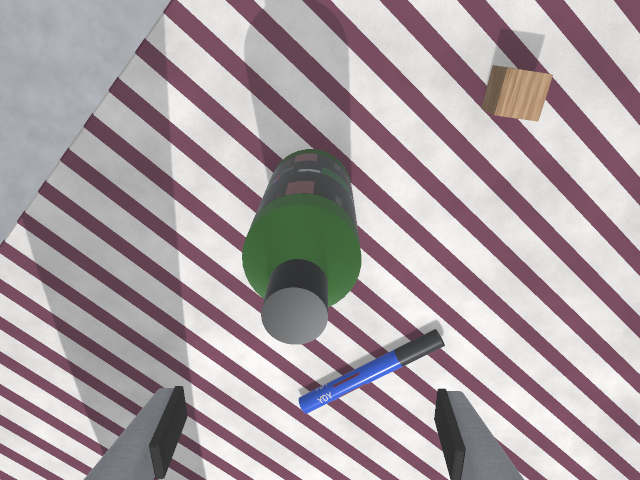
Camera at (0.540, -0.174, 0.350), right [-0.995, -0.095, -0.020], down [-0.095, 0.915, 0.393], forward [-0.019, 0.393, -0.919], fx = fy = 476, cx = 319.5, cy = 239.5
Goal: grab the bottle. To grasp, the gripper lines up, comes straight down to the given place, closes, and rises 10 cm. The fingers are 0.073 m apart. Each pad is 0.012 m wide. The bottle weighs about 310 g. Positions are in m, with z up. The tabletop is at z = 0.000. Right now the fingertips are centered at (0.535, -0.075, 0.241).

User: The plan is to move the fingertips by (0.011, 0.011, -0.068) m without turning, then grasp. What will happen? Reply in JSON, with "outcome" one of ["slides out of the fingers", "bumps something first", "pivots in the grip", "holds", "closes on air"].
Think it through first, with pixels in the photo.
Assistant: Open fingertips: (204, 307) and (373, 308)
Their height above the table: 0.173 m
Way in: clear.
The fingers overlap it by 0.007 m from their tips.
Width at the pads: 0.027 m
Once gripped, the pads press on it head-on.
Weight: about 310 g
Center of mass: (306, 224), 0.001 m horizontally from the middle of where it's gripped
The pads can hold that.
Answer: {"outcome": "holds"}
